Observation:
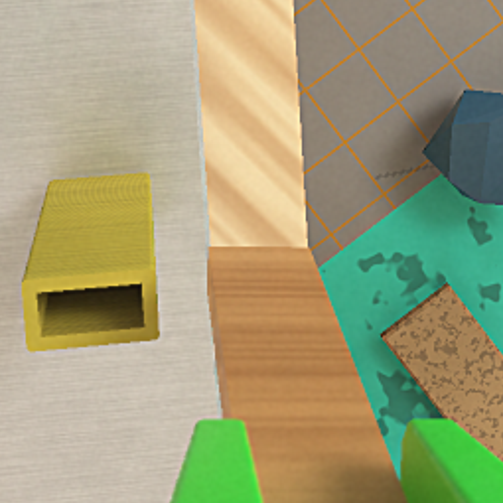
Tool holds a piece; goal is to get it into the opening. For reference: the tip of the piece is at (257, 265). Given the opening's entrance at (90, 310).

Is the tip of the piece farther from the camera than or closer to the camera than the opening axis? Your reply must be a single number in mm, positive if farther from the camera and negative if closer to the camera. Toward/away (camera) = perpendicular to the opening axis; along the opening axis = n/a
-3.8
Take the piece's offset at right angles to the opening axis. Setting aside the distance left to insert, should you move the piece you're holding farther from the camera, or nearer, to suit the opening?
Farther
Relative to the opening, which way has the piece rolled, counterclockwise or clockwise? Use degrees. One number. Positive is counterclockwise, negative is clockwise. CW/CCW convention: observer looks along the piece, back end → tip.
-6
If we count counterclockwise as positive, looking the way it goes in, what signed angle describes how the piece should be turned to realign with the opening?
6°
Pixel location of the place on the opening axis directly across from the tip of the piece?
(90, 314)
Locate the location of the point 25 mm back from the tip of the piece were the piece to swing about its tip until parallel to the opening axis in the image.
(278, 332)
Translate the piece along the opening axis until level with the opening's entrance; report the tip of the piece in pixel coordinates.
(256, 261)
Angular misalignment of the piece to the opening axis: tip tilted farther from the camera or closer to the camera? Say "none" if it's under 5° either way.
none
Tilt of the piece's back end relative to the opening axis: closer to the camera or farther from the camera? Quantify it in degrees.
1° farther
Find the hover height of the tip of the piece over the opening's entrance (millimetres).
1.7
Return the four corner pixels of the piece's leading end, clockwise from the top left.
(213, 250), (302, 251), (300, 280), (212, 279)
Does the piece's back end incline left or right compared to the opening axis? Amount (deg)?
1° left
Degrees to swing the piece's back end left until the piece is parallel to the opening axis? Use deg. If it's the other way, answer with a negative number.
-1
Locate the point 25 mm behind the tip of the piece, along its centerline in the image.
(275, 336)
